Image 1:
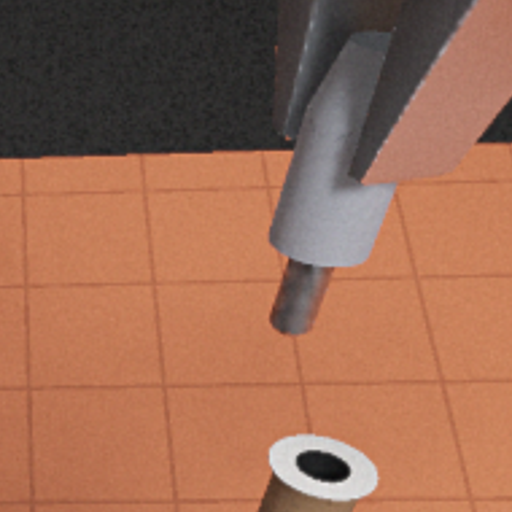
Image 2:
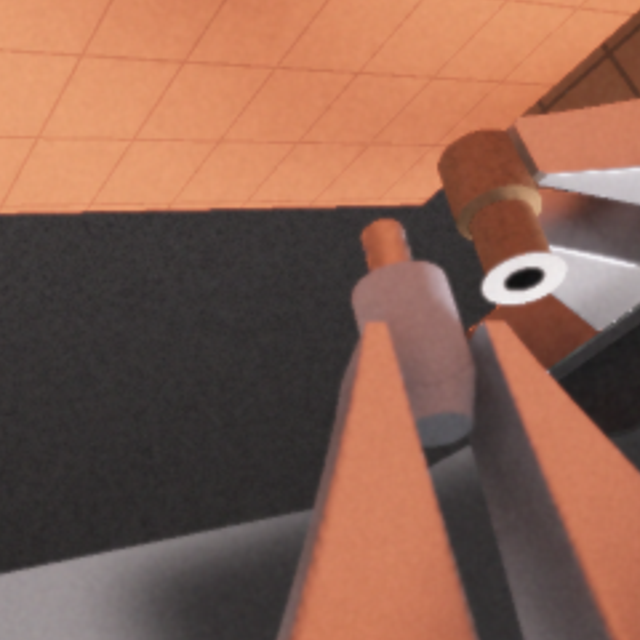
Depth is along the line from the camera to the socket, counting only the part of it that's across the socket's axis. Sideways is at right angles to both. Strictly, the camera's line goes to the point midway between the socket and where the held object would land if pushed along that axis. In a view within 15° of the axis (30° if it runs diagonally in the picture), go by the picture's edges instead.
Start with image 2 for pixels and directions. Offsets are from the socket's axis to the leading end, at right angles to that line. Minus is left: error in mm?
-16 mm

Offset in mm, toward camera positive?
23 mm

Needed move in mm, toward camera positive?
-23 mm

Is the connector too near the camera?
Yes
